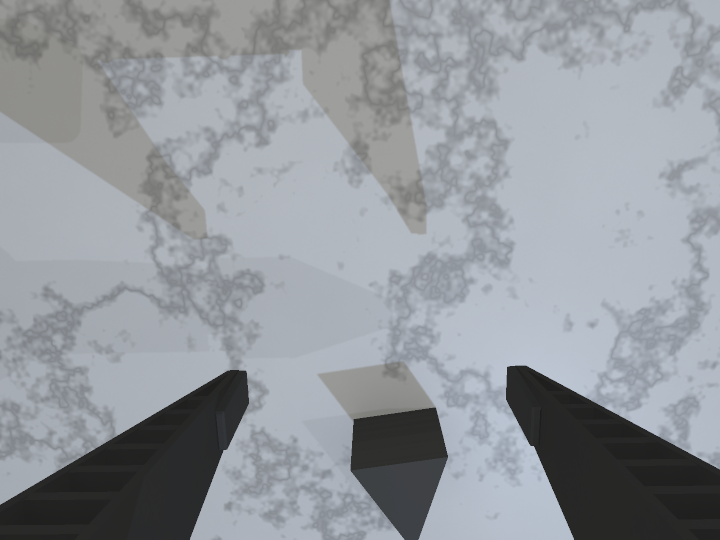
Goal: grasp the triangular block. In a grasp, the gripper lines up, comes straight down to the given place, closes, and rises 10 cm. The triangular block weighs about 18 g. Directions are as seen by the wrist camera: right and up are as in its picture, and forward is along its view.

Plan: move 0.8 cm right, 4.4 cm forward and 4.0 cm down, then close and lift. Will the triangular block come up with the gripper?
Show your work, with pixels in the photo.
Open fingertips: (296, 472) and (494, 470)
Their height above the table: 2.4 cm
Way in: clear.
The fingers overlap it by 1.0 cm from their tips.
Width at the pads: 2.8 cm
Once gripped, the pads press on it about 25° from head-on.
Weight: about 18 g
Center of mass: (401, 464), 0.2 cm horizontally from the middle of where it's gripped
The pads can hold that.
Answer: Yes.
